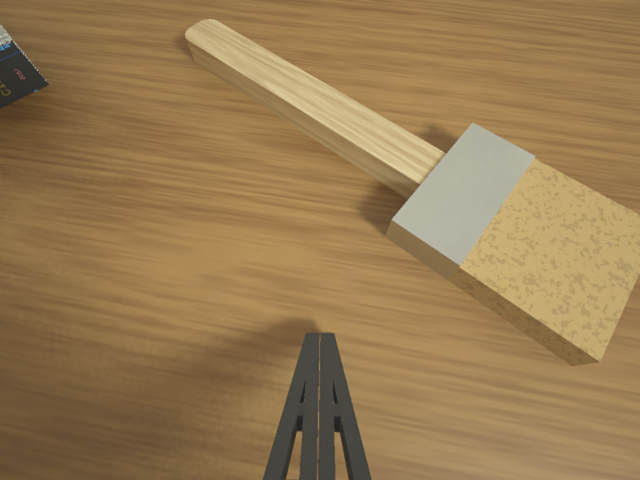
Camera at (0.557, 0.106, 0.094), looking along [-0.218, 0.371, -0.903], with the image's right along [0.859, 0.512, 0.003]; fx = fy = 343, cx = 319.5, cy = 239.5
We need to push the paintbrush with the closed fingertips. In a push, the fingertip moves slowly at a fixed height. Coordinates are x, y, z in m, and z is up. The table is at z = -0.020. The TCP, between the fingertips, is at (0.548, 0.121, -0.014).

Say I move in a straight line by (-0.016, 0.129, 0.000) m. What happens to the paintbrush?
It slides, and turns clockwise by about 35° (seen from above).

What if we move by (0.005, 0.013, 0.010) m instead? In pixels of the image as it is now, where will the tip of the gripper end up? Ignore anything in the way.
(356, 303)
